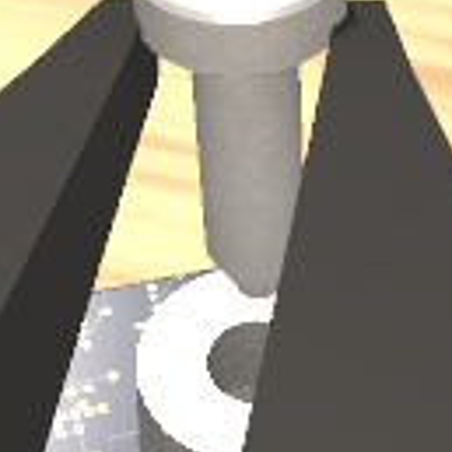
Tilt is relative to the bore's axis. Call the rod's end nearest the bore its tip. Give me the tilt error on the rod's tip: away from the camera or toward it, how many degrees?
Toward the camera, 10°
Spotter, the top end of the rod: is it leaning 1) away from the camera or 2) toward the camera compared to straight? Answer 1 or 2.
1
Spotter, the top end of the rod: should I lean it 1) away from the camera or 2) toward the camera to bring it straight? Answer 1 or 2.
2
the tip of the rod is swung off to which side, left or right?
right
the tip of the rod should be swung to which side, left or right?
left
